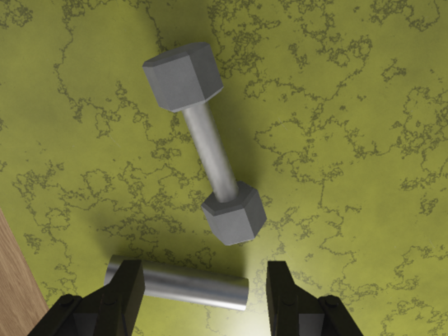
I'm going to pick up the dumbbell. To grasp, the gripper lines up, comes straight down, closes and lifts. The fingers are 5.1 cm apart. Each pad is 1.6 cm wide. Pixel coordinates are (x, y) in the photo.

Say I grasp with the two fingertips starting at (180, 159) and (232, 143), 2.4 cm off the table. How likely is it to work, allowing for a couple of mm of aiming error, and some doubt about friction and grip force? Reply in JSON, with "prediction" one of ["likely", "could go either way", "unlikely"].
{"prediction": "could go either way"}
